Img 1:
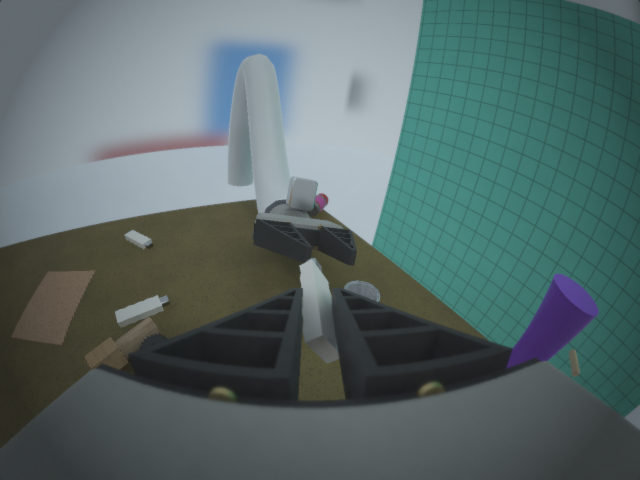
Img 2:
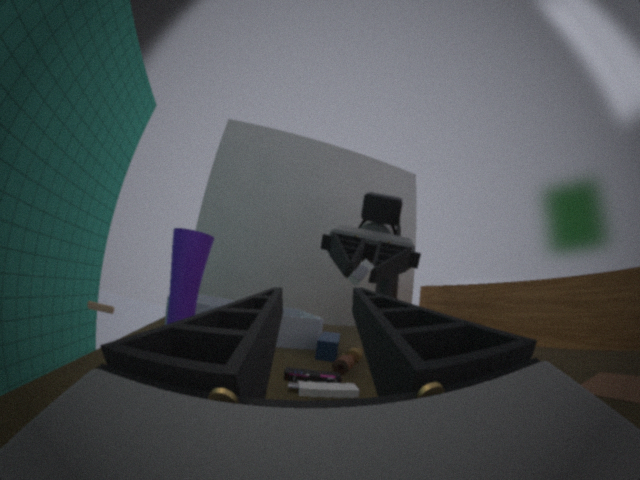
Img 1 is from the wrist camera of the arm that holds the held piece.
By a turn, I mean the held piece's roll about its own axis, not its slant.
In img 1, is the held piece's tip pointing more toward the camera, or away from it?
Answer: Away
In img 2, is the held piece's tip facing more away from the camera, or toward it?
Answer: Toward
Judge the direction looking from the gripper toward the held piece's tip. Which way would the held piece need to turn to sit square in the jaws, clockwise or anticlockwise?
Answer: Clockwise
